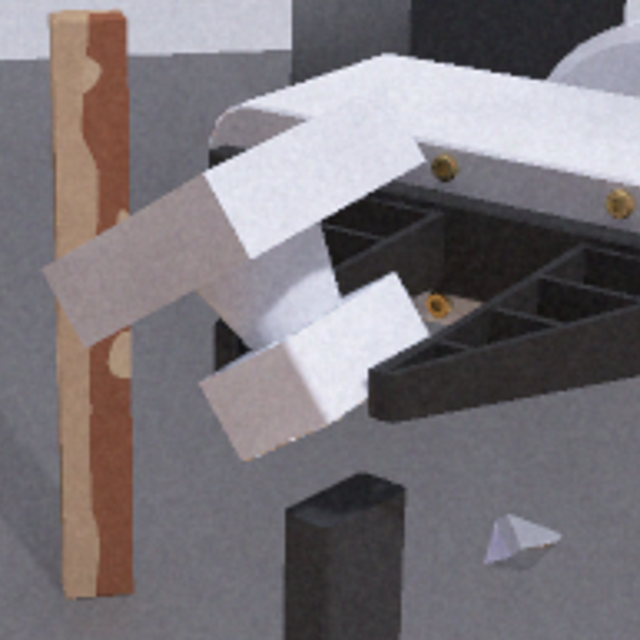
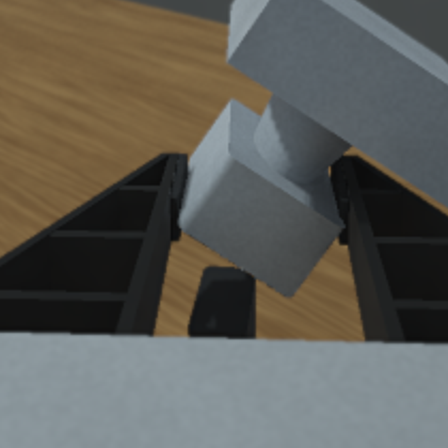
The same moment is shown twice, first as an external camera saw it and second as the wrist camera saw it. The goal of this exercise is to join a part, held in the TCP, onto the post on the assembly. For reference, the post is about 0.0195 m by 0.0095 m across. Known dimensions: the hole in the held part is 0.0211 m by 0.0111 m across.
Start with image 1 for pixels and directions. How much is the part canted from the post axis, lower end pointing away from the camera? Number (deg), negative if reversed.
-17
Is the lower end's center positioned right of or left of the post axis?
Left
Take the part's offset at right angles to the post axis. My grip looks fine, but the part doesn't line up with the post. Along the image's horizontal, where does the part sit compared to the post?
To the left of it.
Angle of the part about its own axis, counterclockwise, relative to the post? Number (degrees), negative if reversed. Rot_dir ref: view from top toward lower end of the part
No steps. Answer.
5
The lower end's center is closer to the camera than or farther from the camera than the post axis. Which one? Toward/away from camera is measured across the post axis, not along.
Farther
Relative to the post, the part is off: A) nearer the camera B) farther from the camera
B
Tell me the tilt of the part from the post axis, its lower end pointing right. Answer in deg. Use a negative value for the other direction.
30
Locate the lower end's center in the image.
[341, 405]
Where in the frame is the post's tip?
[346, 499]
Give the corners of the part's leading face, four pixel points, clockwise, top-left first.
[238, 465], [349, 389], [441, 348], [332, 423]
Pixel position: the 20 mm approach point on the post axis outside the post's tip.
[349, 377]
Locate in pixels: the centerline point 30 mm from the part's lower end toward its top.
[245, 231]
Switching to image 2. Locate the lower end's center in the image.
[235, 222]
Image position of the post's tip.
[223, 297]
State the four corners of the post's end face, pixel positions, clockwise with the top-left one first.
[204, 265], [257, 268], [246, 335], [186, 330]
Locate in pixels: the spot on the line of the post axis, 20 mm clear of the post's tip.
[222, 189]
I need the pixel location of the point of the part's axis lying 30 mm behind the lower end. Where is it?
[341, 74]
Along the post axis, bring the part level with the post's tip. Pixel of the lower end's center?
[235, 301]
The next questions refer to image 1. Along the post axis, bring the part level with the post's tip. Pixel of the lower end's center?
[339, 493]
